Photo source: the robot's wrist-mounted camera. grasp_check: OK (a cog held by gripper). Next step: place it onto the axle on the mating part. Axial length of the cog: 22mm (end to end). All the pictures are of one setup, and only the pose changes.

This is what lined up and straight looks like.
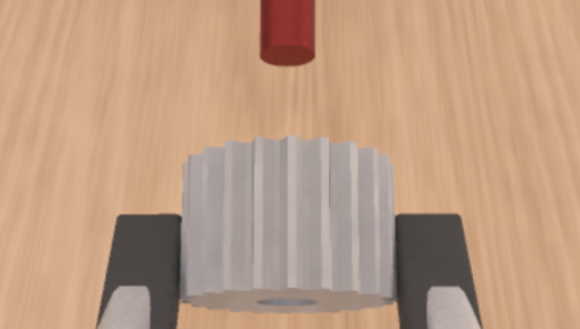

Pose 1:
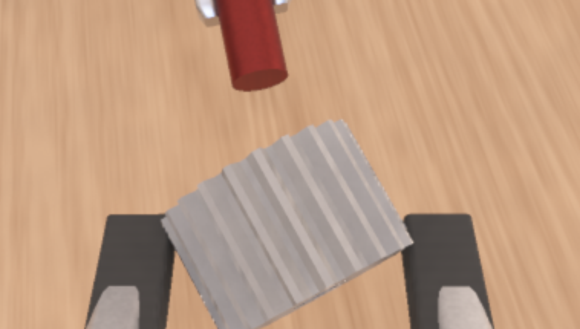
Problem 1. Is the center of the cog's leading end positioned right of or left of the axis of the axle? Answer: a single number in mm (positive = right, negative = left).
-4.0
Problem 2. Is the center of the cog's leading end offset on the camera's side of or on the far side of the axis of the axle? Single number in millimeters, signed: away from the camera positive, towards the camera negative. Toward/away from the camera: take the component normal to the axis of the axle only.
2.0
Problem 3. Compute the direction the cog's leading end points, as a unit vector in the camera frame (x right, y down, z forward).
[-0.47, -0.87, 0.13]

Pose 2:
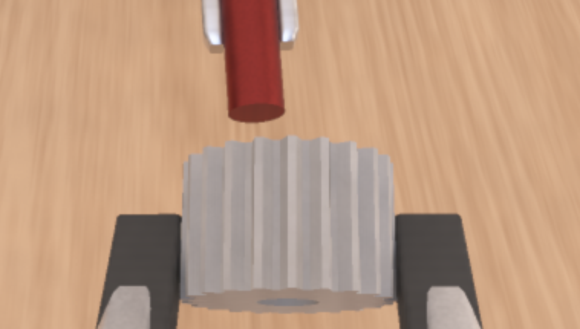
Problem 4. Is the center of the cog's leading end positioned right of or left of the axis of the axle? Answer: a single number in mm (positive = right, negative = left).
4.4
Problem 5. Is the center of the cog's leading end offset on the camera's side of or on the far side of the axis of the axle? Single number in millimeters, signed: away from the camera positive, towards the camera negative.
1.8
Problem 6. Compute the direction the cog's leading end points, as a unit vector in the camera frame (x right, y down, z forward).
[0.01, -0.98, 0.21]

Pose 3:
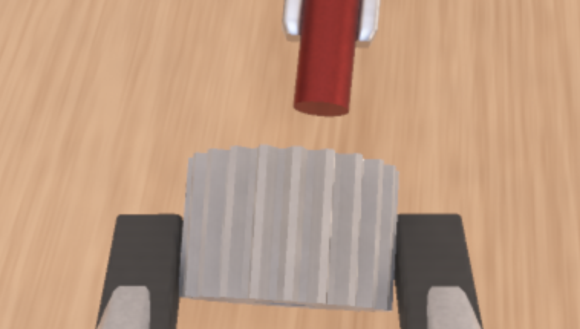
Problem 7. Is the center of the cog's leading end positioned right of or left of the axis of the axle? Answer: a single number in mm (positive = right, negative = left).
-3.6
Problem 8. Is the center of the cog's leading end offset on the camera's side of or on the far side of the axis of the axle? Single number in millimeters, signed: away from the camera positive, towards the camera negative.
-2.3
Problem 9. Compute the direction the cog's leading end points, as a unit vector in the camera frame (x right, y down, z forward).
[0.07, -0.99, 0.12]

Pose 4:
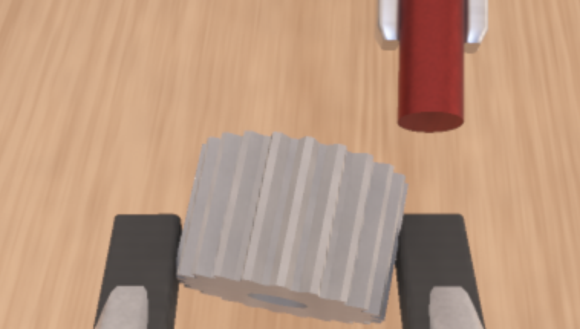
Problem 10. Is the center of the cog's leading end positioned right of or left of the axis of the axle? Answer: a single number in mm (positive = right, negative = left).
-19.0
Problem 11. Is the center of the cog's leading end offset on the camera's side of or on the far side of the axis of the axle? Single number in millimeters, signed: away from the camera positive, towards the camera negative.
16.4
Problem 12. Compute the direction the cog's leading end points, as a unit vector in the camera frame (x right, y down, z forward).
[0.20, -0.96, 0.20]

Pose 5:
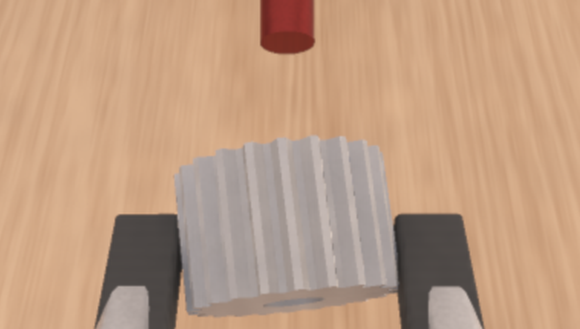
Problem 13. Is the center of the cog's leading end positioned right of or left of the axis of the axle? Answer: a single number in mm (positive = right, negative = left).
-1.7
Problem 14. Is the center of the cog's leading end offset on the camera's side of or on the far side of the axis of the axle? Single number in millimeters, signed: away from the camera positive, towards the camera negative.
-1.5
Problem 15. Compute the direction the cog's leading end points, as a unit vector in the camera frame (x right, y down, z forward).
[-0.11, -0.97, 0.20]

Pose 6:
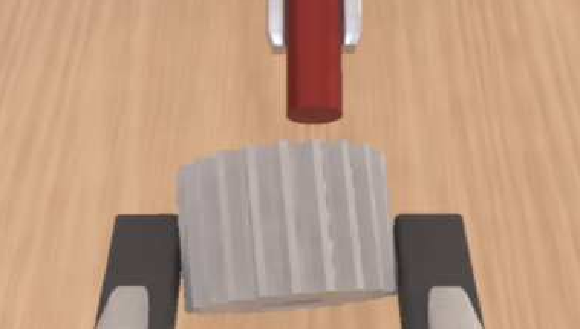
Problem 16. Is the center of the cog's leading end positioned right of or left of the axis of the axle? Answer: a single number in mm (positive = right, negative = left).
-5.8
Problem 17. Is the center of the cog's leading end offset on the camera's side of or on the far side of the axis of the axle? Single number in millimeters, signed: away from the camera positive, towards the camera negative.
0.1
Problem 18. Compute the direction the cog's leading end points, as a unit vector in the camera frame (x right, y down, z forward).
[-0.09, -0.98, 0.17]
